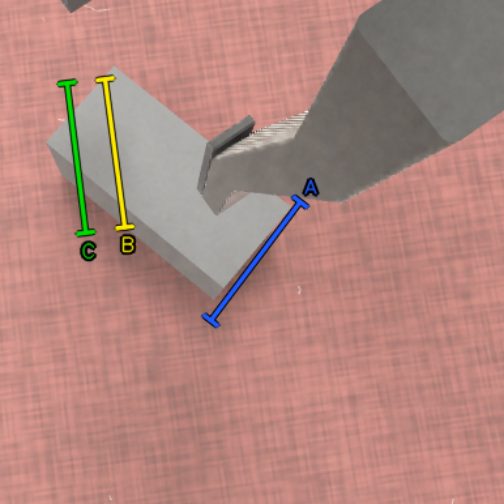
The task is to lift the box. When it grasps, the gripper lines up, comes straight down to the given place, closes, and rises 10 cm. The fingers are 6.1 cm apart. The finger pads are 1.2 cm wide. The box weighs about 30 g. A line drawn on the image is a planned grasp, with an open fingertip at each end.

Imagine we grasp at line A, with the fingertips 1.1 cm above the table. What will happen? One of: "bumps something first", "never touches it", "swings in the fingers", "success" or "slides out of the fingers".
success
